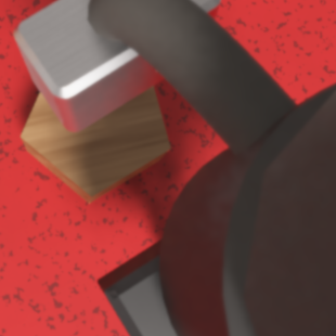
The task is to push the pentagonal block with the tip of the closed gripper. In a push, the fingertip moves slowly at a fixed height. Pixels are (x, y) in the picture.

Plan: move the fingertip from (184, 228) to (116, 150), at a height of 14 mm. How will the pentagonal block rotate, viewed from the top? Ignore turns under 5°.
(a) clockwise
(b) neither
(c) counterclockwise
b
